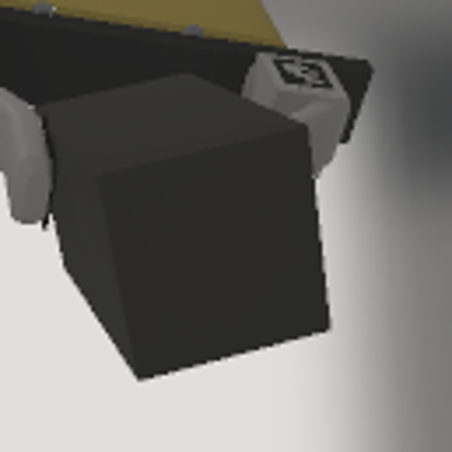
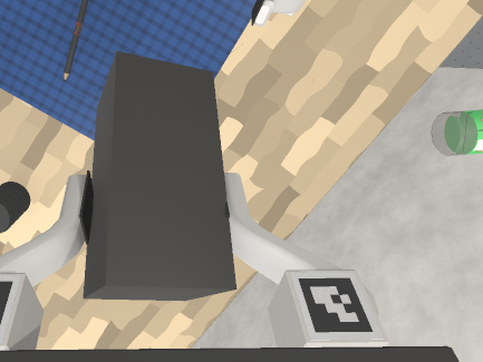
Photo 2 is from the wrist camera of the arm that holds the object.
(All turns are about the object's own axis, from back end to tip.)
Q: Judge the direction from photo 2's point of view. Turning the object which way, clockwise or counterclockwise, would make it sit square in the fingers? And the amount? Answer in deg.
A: 19 degrees counterclockwise
